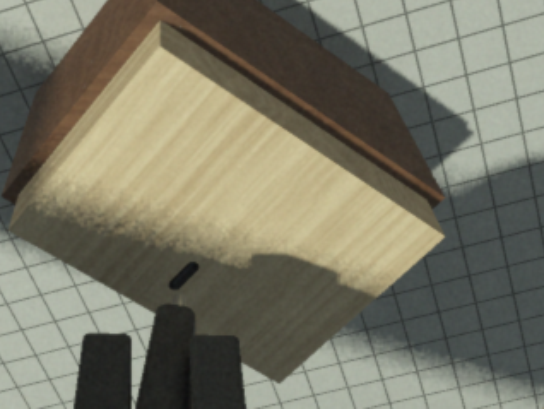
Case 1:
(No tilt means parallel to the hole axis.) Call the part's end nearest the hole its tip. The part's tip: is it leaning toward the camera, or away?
away
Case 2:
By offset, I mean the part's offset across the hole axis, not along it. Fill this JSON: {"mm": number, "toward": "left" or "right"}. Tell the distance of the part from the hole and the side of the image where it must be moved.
{"mm": 0.9, "toward": "right"}
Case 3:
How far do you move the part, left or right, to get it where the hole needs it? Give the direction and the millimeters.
0.9 mm right
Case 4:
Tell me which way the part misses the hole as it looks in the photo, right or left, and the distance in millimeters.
Left, 0.9 millimeters
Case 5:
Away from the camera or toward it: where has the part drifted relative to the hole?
Away from it
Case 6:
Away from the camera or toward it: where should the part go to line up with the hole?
Toward it
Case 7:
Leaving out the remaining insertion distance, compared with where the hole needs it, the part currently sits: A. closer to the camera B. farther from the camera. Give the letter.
B
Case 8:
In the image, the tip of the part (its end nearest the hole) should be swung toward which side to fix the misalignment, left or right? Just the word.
left
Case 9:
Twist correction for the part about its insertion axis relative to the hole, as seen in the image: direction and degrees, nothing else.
clockwise 35.8°
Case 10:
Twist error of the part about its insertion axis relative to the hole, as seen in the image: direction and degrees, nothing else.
counterclockwise 35.8°
